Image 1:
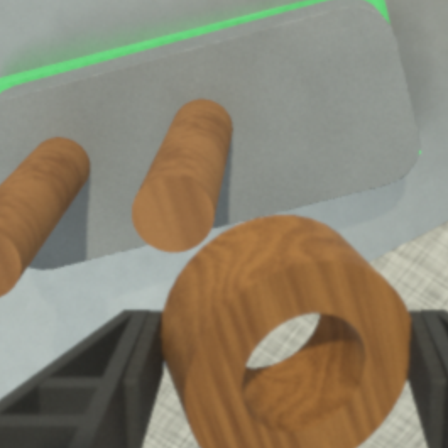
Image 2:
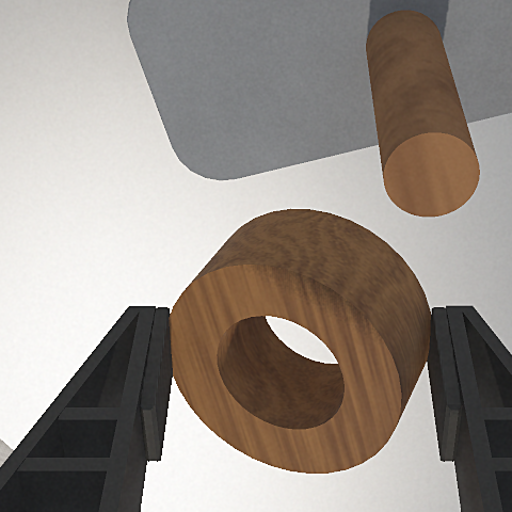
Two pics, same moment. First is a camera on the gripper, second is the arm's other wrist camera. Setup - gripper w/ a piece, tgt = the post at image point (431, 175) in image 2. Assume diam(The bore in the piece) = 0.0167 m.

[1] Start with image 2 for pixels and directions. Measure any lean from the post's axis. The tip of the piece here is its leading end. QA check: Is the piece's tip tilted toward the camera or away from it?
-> The tip is tilted 4° away from the camera.
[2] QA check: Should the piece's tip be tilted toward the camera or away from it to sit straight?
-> The tip should be tilted 4° toward the camera.
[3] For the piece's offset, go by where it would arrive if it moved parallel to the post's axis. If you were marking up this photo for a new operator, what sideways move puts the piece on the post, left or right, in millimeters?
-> Right, 18 mm
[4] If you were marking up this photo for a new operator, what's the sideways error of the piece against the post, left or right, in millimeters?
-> Left, 18 mm
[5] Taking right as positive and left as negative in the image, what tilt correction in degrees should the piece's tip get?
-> -21°
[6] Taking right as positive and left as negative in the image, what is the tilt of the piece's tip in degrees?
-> 21°
